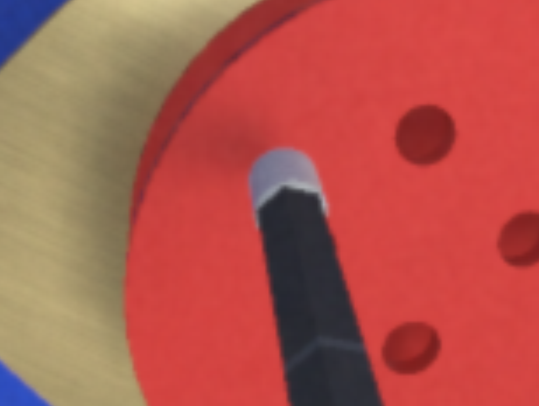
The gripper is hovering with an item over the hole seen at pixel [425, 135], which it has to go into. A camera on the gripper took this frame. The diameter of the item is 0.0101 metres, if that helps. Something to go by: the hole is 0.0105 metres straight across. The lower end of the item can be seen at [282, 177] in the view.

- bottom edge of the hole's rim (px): [424, 166]
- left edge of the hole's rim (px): [394, 136]
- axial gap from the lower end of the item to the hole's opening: 13.3 mm
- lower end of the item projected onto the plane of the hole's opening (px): [272, 155]
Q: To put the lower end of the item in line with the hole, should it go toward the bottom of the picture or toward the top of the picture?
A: up
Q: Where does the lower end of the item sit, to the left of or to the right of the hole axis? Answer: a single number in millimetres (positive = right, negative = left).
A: -25.3
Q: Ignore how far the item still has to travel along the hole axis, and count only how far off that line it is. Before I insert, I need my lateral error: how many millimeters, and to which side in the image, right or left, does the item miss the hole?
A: 25.3 mm, left
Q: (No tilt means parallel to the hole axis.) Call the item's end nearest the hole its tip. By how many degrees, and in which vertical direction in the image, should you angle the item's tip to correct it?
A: 8° down
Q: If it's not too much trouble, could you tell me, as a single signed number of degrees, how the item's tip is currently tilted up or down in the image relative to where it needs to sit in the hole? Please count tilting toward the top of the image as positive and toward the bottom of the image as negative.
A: +8°
